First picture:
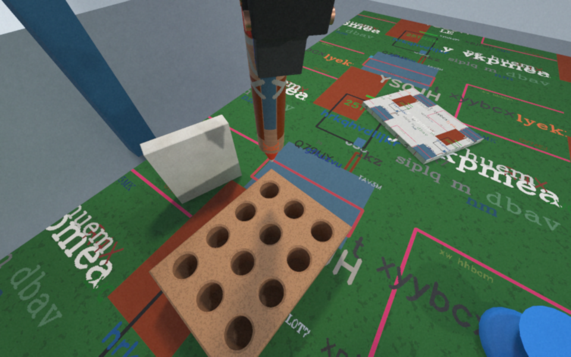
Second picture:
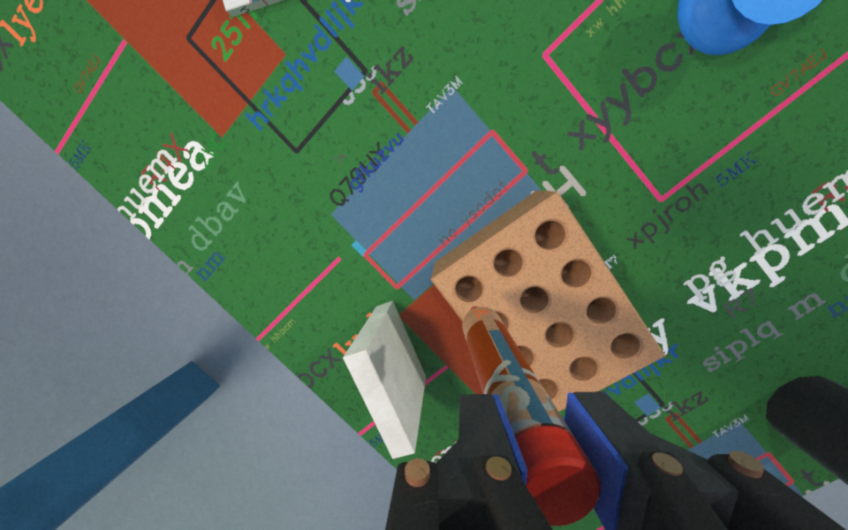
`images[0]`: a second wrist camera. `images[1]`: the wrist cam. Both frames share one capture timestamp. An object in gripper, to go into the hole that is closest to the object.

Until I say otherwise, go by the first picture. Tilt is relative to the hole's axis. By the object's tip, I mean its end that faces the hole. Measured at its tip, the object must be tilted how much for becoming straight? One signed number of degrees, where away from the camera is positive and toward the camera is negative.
-6.4°
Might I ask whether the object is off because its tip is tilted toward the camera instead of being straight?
No
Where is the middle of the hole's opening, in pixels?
(269, 189)
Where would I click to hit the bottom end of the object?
(271, 161)
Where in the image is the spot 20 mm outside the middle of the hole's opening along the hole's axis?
(268, 177)
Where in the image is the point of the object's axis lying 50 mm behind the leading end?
(269, 115)
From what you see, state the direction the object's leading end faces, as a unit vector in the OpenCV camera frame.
[-0.03, 0.49, 0.87]
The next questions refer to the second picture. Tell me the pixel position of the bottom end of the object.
(473, 307)
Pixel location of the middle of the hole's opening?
(468, 290)
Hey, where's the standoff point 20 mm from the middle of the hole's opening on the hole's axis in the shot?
(470, 300)
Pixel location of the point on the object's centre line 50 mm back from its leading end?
(494, 353)
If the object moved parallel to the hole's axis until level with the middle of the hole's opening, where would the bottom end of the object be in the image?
(469, 284)
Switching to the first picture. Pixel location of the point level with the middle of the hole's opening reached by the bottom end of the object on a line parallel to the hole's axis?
(273, 188)
